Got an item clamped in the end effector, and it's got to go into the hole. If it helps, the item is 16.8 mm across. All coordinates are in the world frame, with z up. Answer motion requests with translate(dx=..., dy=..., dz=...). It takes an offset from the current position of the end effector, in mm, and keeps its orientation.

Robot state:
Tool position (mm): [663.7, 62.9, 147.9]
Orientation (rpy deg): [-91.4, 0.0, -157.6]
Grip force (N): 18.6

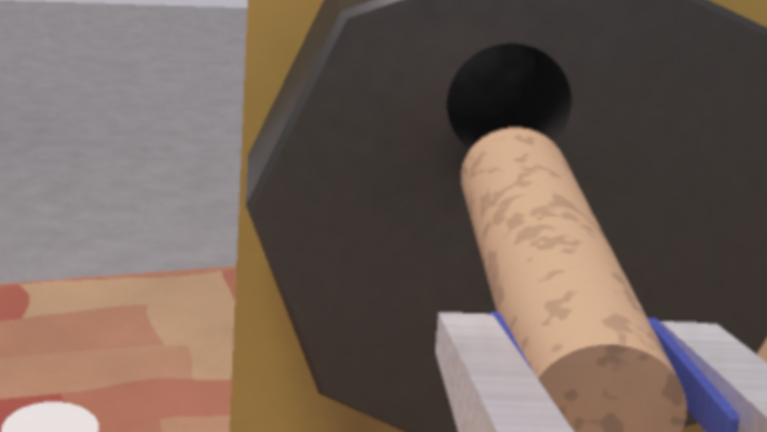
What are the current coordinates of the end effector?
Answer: [663.7, 62.9, 147.9]

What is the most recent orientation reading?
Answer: [-91.4, 0.0, -157.6]
